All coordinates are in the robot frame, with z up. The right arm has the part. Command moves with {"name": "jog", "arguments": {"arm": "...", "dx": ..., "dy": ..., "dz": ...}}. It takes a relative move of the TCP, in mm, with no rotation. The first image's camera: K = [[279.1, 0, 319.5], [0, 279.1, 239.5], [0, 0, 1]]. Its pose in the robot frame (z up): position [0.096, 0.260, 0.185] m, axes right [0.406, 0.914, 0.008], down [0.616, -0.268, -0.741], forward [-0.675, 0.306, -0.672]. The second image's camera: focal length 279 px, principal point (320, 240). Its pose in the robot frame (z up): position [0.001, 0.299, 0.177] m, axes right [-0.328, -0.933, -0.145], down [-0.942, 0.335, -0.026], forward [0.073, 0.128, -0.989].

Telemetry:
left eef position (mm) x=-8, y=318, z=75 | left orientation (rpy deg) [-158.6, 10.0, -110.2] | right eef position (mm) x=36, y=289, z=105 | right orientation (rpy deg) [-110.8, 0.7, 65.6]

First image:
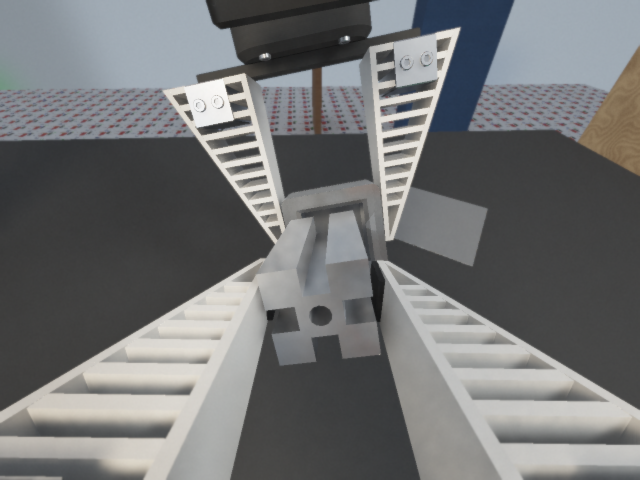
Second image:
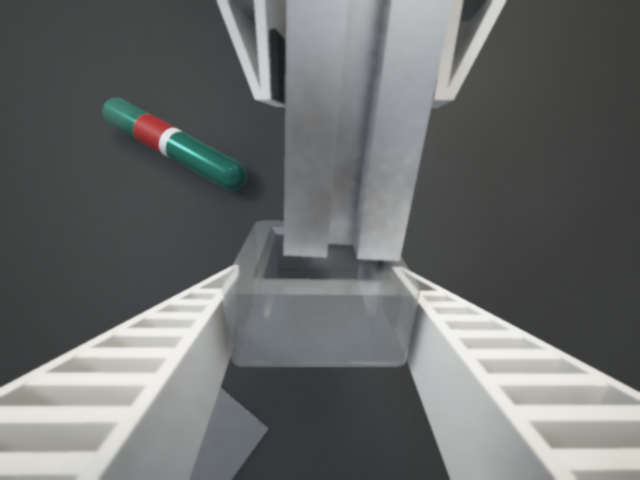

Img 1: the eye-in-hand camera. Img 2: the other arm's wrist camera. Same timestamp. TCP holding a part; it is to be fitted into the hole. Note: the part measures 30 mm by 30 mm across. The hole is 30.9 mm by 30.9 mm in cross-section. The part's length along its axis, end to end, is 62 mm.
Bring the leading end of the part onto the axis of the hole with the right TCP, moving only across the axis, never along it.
{"name": "jog", "arguments": {"arm": "right", "dx": 1, "dy": 5, "dz": 2}}
